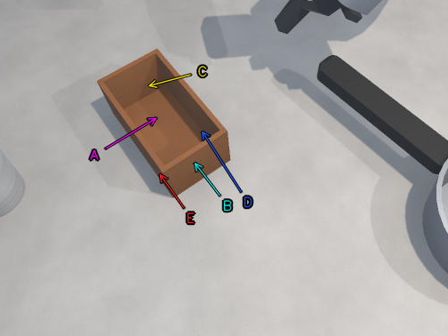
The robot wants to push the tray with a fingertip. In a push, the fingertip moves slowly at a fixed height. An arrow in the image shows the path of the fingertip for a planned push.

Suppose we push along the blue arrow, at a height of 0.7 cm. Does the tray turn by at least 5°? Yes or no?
Yes
